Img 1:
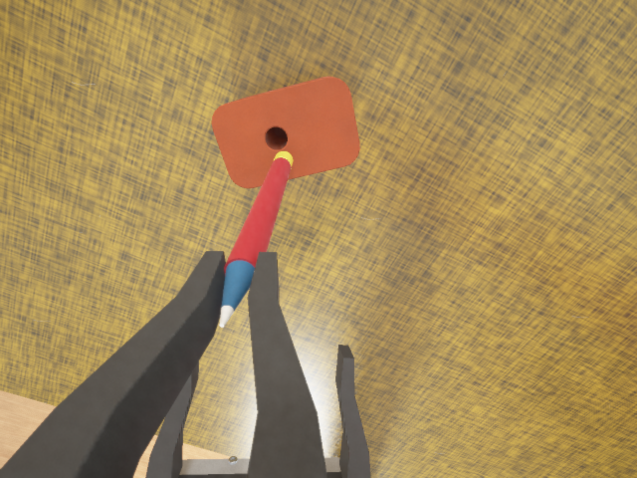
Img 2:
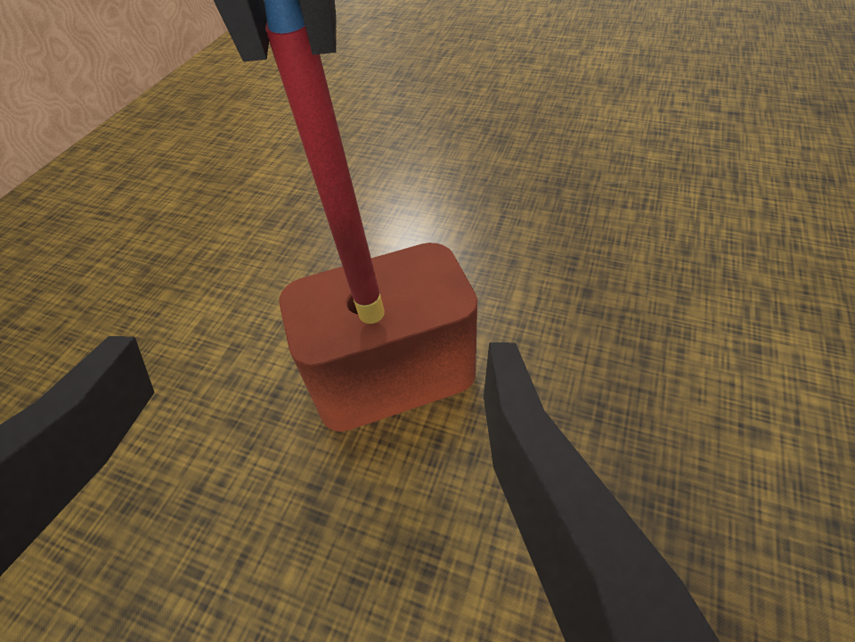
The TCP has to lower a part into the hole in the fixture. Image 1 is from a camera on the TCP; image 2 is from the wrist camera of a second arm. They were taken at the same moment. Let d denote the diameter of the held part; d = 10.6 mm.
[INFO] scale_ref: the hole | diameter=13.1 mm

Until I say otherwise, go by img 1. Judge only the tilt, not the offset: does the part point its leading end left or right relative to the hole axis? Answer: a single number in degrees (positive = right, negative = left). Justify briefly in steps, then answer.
Leading end at (284, 159)
50 mm back along its center line: (272, 191)
If it were straight, that would be at (274, 184)
The difference has a component of 2.8 px left
At about 2.2 px/mm, that's 2.8 / 2.2 = 1.3 mm
Its back end leans asin(1.3 / 50) = 1° that way, so its leading end points right
Answer: 1
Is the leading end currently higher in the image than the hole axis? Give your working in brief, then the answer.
Leading end at (284, 159), hole at (276, 138)
Gap along the axis ≈ 3.9 mm
Pushed straight in, it lands at (284, 158)
Its miss has a component of 19.3 px toward the bottom of the picture
Scale that way ≈ 1.73 px/mm
Offset = 19.3 / 1.73 = 11.2 mm
Answer: no
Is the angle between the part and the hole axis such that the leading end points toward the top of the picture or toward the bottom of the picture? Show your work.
Leading end at (284, 159)
50 mm back along its center line: (272, 191)
If it were straight, that would be at (274, 184)
The difference has a component of 7.2 px toward the bottom of the picture
At about 2.12 px/mm, that's 7.2 / 2.12 = 3.4 mm
Its back end leans asin(3.4 / 50) = 4° that way, so its leading end points toward the top of the picture
Answer: up
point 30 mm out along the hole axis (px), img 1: (269, 149)
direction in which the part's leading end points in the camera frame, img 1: [0.02, -0.49, 0.87]
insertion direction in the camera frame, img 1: [0.00, -0.43, 0.90]
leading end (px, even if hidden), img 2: (371, 314)
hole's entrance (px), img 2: (362, 301)
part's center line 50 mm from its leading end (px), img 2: (346, 226)
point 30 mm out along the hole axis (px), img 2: (349, 250)
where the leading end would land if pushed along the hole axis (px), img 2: (373, 320)
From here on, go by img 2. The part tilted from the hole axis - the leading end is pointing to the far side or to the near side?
far side
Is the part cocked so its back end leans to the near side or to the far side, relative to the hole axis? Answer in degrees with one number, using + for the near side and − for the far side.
4
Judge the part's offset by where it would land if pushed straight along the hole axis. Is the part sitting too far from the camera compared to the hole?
No
